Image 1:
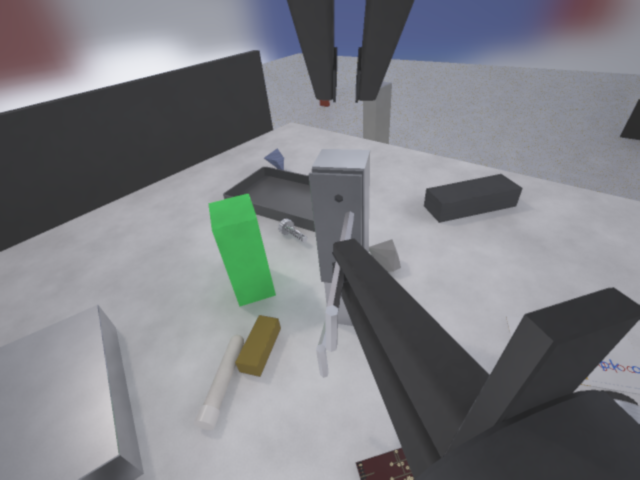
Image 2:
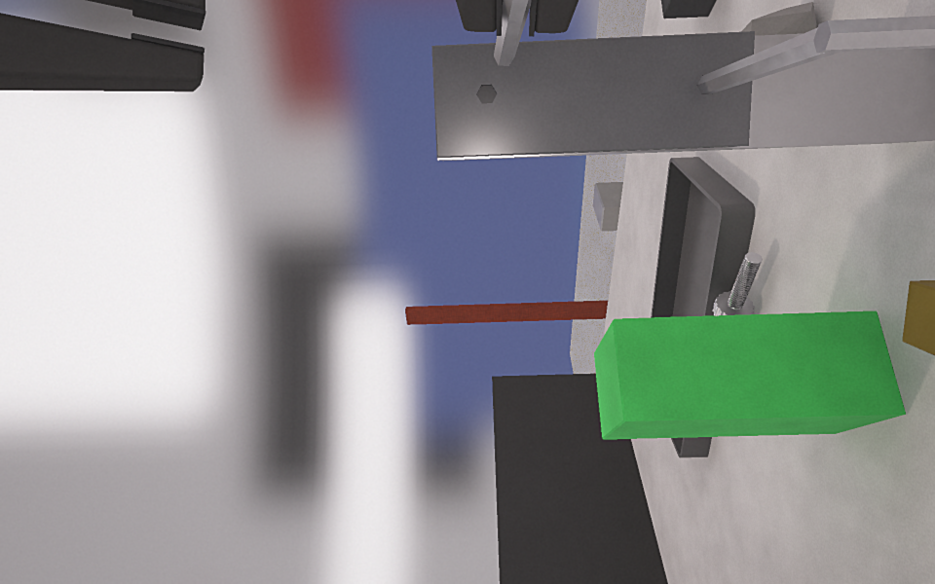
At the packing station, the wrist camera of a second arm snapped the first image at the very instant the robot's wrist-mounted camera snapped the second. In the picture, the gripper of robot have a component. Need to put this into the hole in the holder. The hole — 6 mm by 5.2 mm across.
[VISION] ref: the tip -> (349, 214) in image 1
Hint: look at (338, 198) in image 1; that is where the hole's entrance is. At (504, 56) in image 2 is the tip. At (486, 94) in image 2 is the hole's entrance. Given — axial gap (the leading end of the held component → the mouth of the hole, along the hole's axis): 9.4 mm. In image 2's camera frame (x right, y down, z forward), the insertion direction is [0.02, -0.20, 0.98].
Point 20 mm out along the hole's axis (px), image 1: (331, 217)
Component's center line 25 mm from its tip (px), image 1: (344, 242)
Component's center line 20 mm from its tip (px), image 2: (509, 35)
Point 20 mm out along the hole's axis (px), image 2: (487, 84)
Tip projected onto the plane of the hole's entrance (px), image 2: (502, 62)
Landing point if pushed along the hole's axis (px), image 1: (352, 206)
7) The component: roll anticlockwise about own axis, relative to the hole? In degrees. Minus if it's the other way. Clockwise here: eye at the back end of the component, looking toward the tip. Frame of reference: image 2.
-4
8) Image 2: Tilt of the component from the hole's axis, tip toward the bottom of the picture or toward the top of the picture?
Down
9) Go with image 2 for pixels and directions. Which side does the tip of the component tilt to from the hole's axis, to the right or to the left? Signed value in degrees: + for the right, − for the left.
-1
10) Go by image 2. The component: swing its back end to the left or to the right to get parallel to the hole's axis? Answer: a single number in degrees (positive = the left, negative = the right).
+1
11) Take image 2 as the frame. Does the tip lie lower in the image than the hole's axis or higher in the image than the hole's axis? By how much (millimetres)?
Higher, 8.5 mm
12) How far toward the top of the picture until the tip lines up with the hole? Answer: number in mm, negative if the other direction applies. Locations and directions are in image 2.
-8.5
